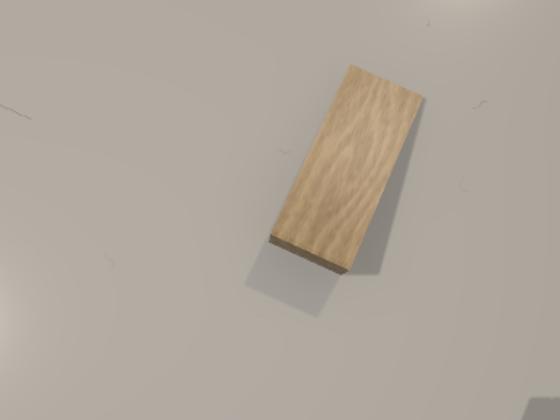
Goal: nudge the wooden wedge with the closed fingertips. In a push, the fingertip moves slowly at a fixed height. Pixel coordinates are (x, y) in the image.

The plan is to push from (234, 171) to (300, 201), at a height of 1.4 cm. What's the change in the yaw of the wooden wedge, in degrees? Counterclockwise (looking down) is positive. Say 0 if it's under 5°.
18
